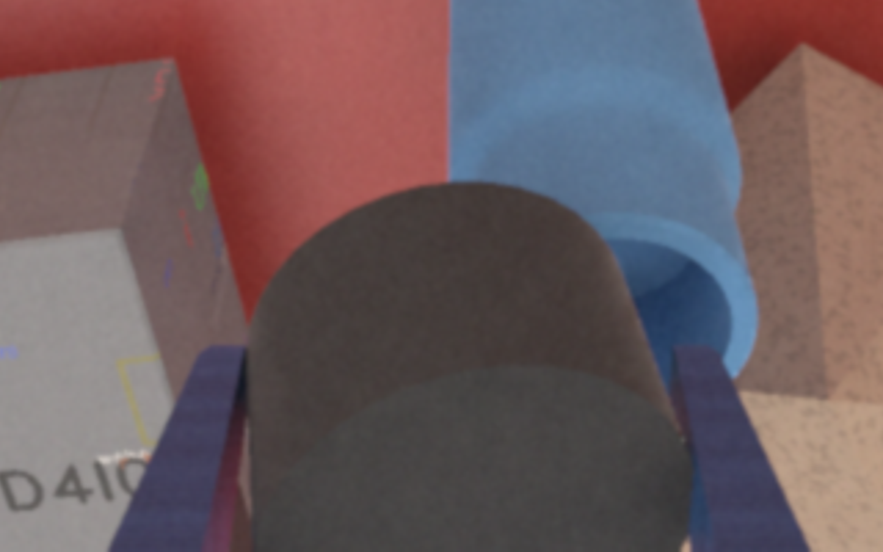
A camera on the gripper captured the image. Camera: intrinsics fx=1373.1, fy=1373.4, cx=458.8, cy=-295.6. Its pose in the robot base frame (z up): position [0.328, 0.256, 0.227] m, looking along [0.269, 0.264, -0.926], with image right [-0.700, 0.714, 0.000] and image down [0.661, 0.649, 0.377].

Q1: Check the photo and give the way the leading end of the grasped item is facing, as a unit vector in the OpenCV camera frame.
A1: [-0.17, -0.36, 0.92]
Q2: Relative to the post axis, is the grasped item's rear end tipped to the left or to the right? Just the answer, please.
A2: Right
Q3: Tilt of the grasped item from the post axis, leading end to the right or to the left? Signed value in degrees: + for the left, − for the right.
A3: 10
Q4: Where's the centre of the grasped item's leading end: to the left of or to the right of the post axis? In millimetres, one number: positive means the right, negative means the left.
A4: -16
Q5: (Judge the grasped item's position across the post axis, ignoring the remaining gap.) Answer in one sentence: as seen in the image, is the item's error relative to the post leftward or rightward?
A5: Its error is leftward.
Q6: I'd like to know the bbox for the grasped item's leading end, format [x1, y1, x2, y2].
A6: [246, 178, 623, 474]
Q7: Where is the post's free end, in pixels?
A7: (613, 331)
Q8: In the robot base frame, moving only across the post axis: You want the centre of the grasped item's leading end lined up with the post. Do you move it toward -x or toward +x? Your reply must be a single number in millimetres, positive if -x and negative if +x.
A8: 5
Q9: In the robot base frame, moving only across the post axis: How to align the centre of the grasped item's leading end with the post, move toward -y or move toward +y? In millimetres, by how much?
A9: +y, 18 mm
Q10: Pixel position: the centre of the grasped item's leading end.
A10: (439, 333)
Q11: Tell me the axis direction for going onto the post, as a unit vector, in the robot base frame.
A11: [0.00, 0.00, -1.00]
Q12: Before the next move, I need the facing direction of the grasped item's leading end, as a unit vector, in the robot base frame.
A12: [0.12, -0.12, -0.99]
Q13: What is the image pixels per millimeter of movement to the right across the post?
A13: 10.2
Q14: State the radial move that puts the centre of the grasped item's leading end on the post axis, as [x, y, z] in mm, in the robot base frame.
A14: [-5.2, 18.5, 0.0]
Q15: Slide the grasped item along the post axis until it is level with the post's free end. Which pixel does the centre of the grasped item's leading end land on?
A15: (440, 258)
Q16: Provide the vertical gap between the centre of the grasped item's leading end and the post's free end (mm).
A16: 9 mm
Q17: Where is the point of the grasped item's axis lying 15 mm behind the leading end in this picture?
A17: (469, 482)
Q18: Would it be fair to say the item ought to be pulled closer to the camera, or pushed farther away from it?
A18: pushed
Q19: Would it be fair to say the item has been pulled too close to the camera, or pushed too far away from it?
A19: pulled
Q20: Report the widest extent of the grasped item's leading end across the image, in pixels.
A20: 385 px
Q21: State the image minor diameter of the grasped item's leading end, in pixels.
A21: 284 px
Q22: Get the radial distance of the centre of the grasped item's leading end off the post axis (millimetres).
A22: 19 mm
